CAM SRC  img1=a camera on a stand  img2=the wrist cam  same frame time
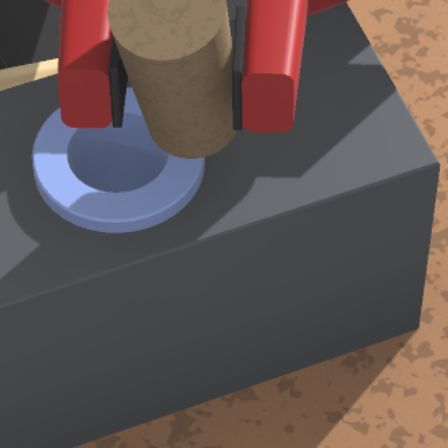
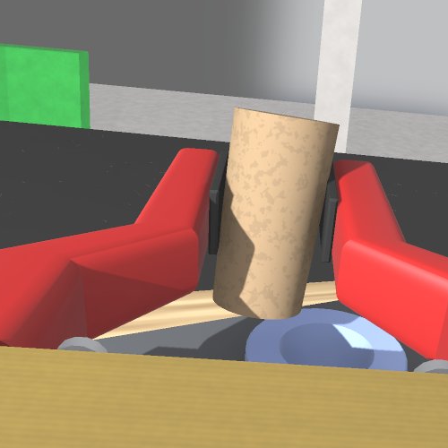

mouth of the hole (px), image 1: [118, 151]
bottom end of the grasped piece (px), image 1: [193, 116]
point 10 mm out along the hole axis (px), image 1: [114, 117]
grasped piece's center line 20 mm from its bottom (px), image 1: [179, 59]
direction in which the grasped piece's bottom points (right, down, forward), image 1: [0.11, 0.36, 0.93]
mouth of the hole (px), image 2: [326, 348]
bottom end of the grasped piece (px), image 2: [257, 302]
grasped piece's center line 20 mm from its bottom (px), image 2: [273, 201]
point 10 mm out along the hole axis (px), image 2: [331, 304]
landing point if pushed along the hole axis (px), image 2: [254, 346]
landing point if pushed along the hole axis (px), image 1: [195, 150]

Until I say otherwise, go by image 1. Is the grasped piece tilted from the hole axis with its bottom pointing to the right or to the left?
right

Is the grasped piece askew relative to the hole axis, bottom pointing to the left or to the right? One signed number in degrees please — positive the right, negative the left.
6

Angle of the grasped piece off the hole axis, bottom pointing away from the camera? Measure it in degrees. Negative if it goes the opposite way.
10

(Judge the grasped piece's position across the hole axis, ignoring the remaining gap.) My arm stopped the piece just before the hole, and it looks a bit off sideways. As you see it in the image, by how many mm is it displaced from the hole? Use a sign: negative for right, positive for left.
-14 mm

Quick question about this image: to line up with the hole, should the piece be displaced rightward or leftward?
It should be displaced leftward.

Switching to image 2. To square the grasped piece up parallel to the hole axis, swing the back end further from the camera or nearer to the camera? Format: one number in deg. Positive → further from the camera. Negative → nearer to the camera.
-11
